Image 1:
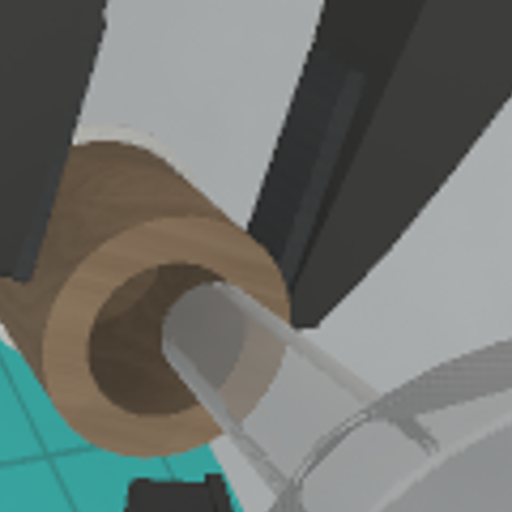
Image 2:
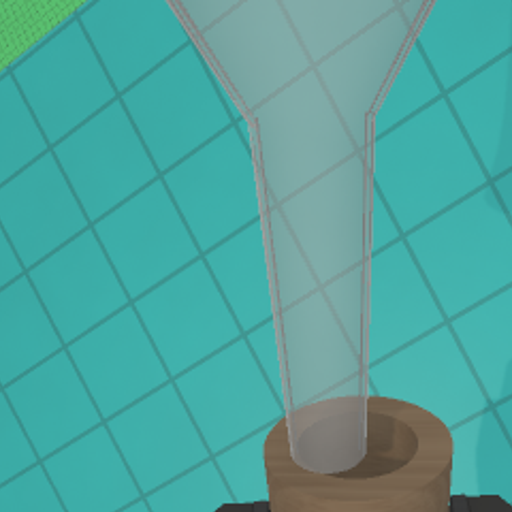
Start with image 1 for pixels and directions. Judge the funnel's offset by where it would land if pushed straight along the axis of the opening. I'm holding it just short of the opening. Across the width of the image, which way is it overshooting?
To the right.
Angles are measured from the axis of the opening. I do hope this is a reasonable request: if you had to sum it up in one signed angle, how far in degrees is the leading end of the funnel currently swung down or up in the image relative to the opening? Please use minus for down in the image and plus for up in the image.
-2.0°
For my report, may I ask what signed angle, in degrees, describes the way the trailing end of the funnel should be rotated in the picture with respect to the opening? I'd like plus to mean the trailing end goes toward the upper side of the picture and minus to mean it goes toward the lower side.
-2.0°
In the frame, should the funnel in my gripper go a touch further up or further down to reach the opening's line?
down
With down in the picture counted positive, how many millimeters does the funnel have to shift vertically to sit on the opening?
1.2 mm
